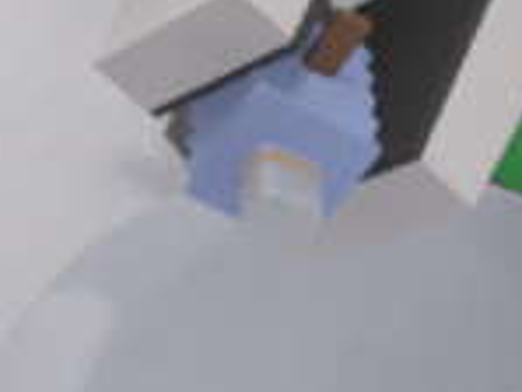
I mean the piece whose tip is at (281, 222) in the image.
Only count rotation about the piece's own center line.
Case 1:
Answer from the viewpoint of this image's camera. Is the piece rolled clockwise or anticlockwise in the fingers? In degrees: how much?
17° anticlockwise
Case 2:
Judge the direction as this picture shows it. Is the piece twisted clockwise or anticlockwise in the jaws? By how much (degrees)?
17° anticlockwise
